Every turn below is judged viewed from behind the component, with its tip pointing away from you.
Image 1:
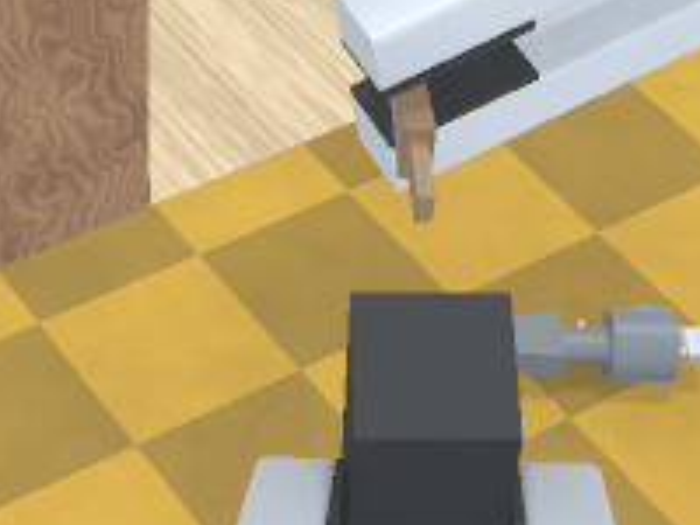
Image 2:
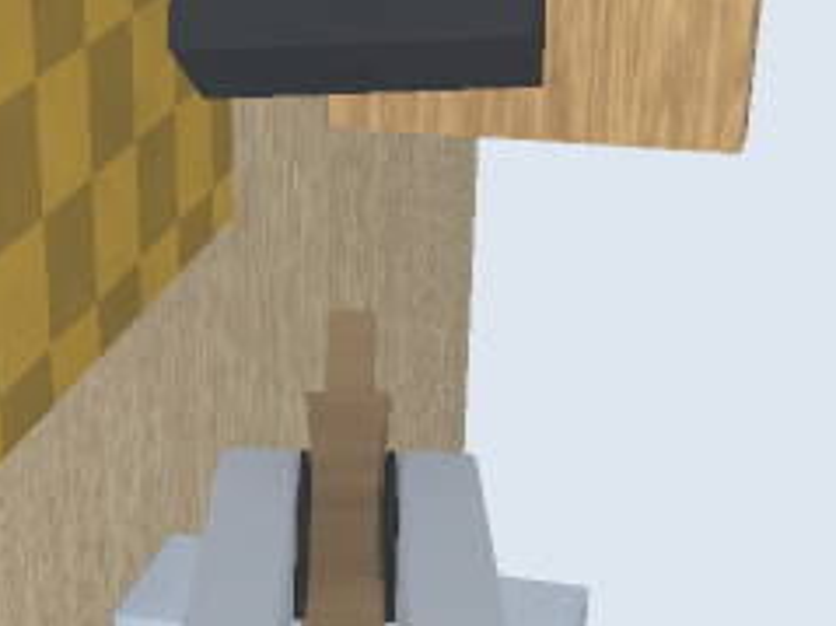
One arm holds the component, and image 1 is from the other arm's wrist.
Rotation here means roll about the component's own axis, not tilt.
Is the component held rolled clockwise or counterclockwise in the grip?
Counterclockwise
